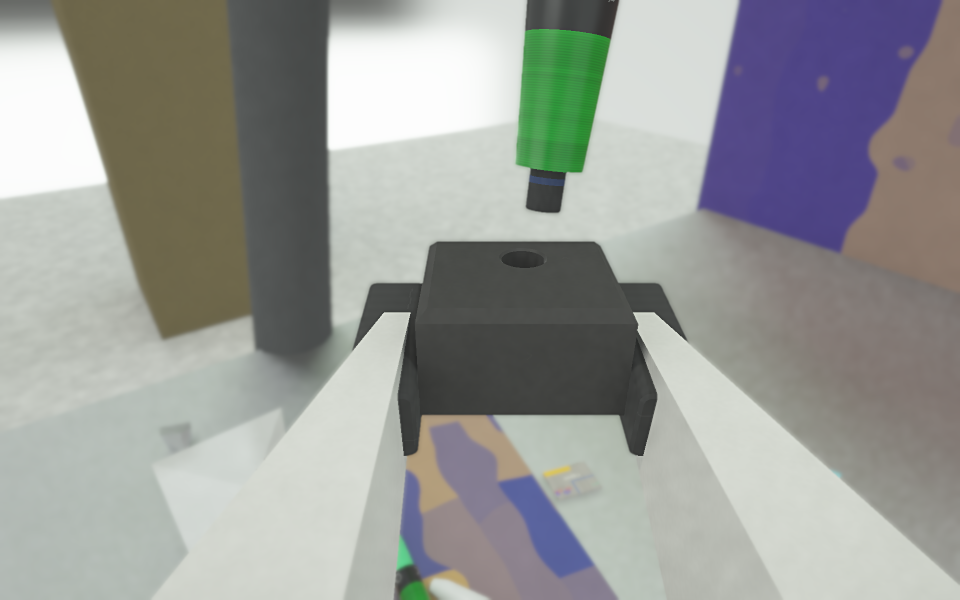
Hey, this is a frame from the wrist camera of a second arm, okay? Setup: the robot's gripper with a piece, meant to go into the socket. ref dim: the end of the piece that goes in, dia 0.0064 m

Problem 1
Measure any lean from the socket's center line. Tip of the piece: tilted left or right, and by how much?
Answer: Left by 5°
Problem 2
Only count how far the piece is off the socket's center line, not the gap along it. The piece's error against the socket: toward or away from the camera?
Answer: Away
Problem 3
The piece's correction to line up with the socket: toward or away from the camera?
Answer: Toward
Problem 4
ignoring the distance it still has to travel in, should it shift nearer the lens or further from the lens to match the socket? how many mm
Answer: nearer the lens, 12 mm
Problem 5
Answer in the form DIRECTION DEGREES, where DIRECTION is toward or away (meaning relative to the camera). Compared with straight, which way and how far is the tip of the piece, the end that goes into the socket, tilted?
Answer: toward 11
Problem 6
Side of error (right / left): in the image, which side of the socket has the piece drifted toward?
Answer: Right
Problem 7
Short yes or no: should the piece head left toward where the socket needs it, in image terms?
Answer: Yes
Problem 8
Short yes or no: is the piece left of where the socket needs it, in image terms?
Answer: No
